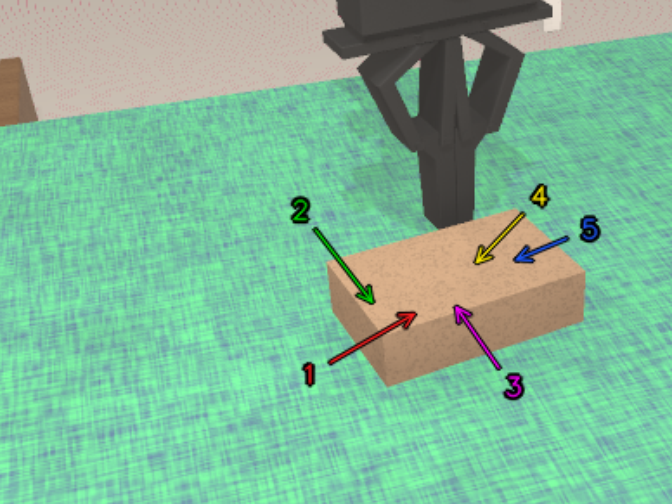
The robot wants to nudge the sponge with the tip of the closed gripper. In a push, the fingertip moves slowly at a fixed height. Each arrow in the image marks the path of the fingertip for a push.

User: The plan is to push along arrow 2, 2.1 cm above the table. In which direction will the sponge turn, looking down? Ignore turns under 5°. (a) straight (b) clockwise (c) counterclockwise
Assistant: c
